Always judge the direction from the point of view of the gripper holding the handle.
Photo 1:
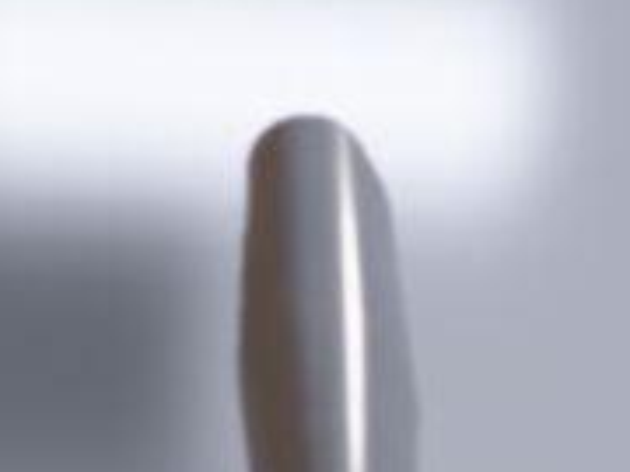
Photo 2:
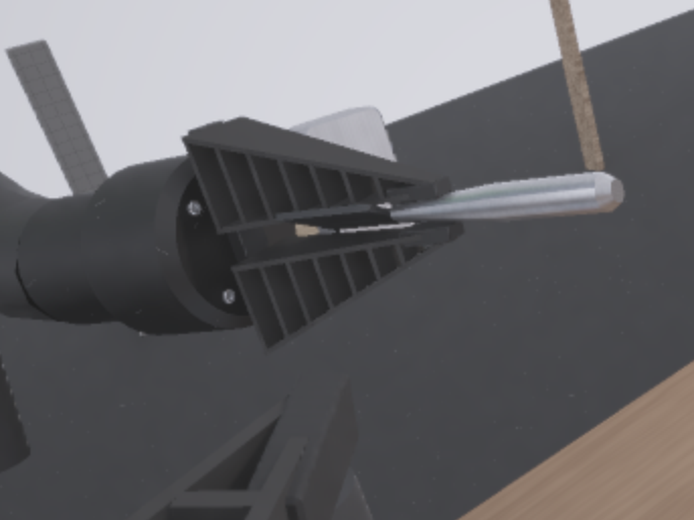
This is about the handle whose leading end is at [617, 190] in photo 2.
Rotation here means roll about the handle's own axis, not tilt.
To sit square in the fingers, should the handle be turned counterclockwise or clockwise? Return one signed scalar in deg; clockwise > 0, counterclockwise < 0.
27
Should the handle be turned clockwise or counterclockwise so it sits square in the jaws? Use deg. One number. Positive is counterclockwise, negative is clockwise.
-27
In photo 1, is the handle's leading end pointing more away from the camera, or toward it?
away
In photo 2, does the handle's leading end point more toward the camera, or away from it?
toward
